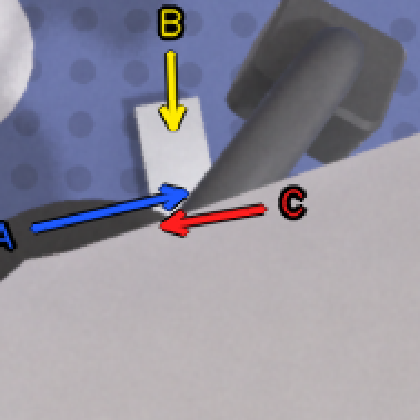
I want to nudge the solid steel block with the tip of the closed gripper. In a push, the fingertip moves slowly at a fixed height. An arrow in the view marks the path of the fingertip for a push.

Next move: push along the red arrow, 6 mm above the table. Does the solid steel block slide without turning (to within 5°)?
No.
